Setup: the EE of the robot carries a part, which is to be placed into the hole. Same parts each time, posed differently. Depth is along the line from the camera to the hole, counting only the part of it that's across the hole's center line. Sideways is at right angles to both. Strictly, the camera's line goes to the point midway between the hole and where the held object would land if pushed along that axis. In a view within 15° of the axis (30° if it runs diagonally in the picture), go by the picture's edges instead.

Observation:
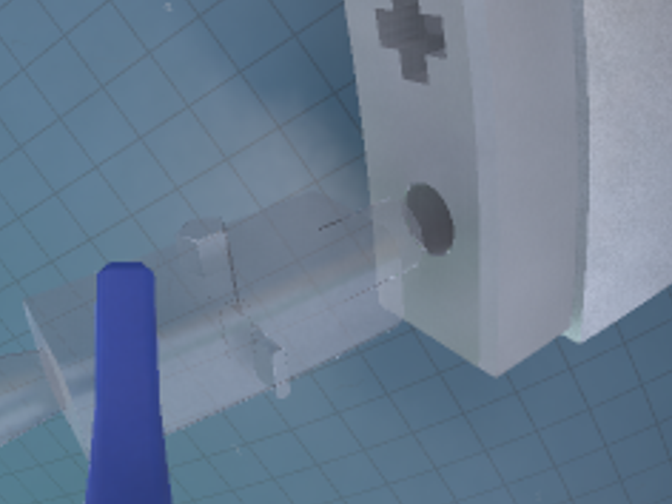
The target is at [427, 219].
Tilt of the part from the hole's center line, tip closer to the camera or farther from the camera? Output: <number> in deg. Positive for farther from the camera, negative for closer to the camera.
0
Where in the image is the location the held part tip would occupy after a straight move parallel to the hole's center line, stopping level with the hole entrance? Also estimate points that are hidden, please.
[427, 219]

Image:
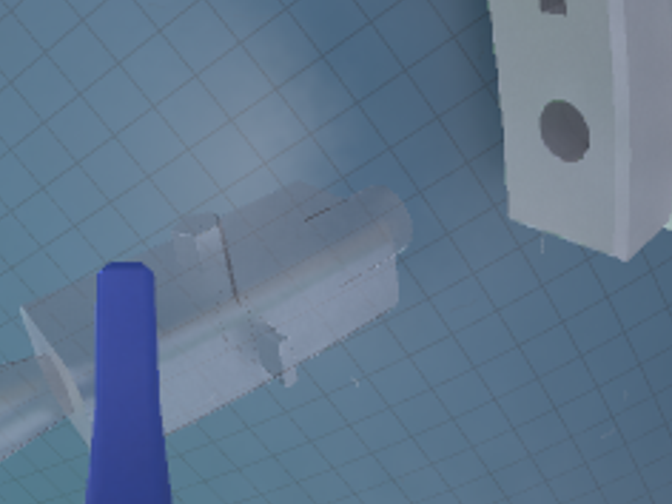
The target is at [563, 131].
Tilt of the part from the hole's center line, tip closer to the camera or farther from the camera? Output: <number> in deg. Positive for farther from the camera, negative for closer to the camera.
0
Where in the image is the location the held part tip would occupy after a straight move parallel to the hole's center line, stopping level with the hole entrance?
[551, 119]

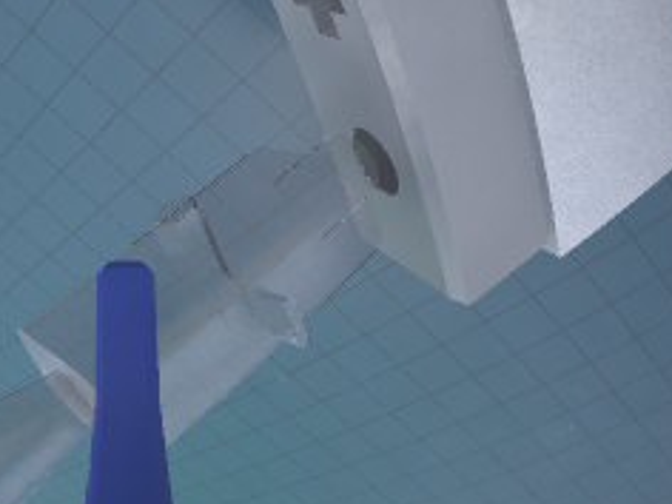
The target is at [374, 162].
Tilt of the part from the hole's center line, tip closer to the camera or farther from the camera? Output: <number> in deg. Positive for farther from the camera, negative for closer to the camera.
16
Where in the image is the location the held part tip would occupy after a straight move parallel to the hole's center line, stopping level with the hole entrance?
[365, 153]

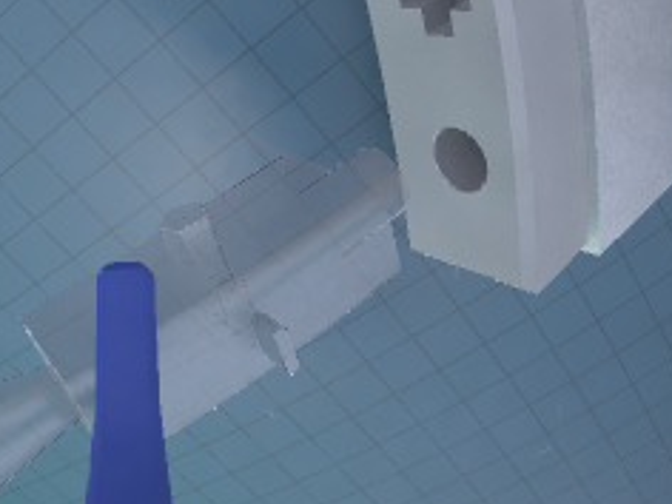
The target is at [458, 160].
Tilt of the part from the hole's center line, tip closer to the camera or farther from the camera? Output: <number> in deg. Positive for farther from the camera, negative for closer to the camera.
-7
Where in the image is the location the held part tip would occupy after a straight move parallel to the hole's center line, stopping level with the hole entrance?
[462, 125]

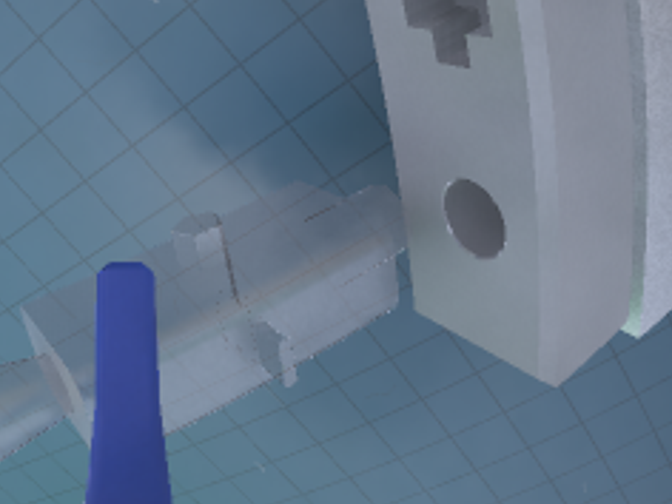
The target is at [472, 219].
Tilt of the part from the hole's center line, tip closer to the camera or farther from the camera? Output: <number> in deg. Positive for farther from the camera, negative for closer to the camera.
2
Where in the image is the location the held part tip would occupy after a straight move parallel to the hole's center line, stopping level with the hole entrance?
[395, 212]
